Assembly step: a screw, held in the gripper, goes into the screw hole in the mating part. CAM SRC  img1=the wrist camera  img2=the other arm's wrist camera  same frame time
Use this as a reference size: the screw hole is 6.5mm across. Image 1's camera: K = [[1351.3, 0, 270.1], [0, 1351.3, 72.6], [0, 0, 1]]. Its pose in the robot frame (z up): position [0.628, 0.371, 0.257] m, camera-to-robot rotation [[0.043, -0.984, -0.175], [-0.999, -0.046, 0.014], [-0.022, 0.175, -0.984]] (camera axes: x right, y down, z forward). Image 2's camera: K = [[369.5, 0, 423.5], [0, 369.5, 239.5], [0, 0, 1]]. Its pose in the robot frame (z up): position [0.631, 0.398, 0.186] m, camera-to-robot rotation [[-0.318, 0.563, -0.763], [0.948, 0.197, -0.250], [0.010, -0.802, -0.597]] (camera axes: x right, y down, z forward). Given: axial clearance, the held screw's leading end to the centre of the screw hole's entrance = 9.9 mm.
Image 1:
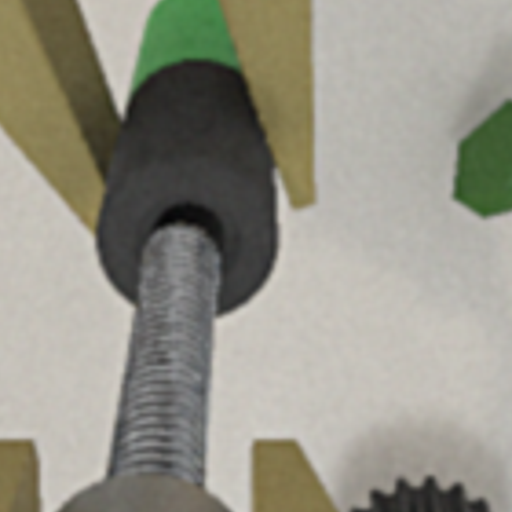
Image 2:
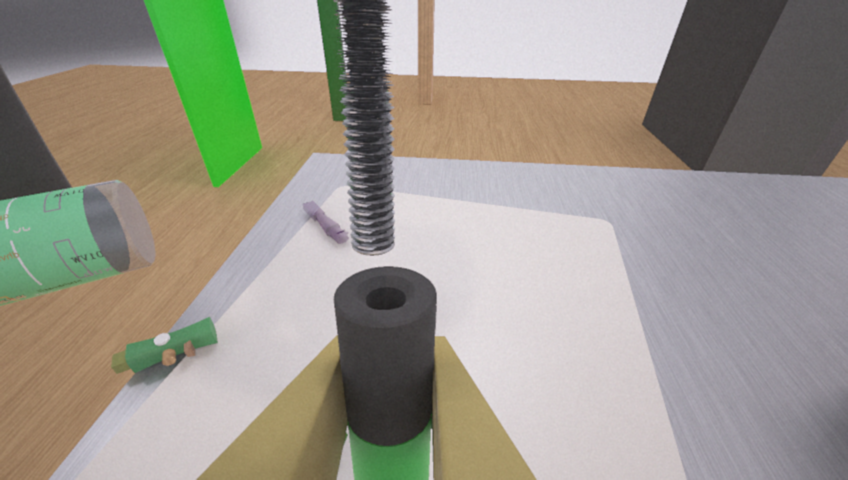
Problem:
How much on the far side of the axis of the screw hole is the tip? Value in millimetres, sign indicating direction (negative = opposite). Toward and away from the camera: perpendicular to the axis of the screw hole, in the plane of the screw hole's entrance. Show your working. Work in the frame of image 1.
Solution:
Image 1: tip at (181, 257), screw hole at (187, 243)
Image 2: tip at (373, 245), screw hole at (385, 291)
Let g be the gap along the axis, d the offset away from image 1's camera, and s the offset to the right in image 1
s ≈ -0.4 mm
In image 1 it looks 1.2 mm out along the axis: 0.45 g + 0.89 d = 1.2
In image 2 it looks 6.2 mm out along the axis: 0.82 g + 0.5 d + 0.28 s = 6.2
Solving: g = 9.9 mm, d = -3.7 mm
Answer: -3.7
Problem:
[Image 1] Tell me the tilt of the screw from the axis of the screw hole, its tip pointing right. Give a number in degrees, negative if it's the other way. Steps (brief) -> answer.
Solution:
Tip at (181, 257)
30 mm back along its center line: (153, 497)
If it were straight, that would be at (156, 497)
The difference has a component of 3.3 px left
At about 17.44 px/mm, that's 3.3 / 17.44 = 0.2 mm
Its tail end leans asin(0.2 / 30) = 0° that way
Answer: 0
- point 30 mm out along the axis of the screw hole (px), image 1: (167, 449)
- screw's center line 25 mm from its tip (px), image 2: (364, 33)
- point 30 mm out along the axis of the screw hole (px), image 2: (378, 82)
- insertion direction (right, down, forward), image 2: [-0.02, 0.89, 0.46]
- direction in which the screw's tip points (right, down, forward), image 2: [-0.03, 0.89, 0.46]
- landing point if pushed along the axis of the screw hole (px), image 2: (376, 305)
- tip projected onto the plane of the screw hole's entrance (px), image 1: (186, 204)
